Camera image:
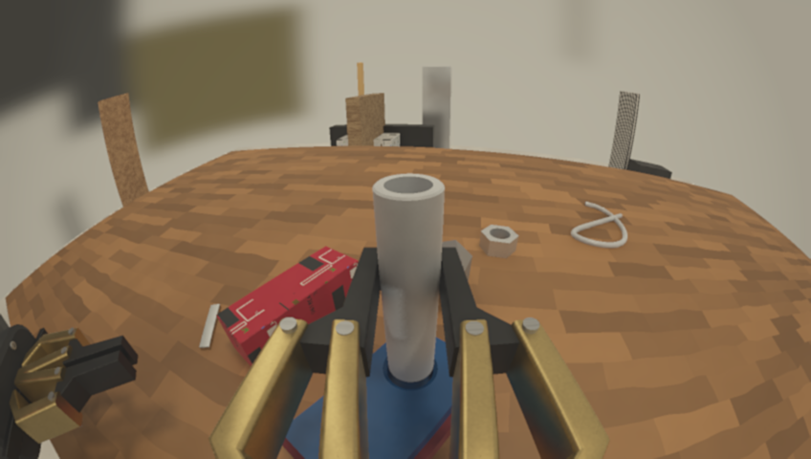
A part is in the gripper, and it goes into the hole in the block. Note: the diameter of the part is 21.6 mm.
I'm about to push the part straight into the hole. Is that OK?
Yes. It's lined up and straight, so slide it straight in.

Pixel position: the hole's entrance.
(410, 367)

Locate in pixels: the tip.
(410, 363)

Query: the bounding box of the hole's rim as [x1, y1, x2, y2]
[386, 349, 433, 387]

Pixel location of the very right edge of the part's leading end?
(433, 362)

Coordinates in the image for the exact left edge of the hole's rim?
(386, 367)

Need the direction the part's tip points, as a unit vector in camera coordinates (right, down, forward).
[0.02, 0.87, 0.49]

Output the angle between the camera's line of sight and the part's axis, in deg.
35

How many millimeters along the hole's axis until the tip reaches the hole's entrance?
3 mm

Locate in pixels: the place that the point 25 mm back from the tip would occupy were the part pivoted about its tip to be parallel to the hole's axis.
(410, 330)

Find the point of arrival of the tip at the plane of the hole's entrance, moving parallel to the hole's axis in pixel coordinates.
(410, 366)

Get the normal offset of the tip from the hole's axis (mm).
0

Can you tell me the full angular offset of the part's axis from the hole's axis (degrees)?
0
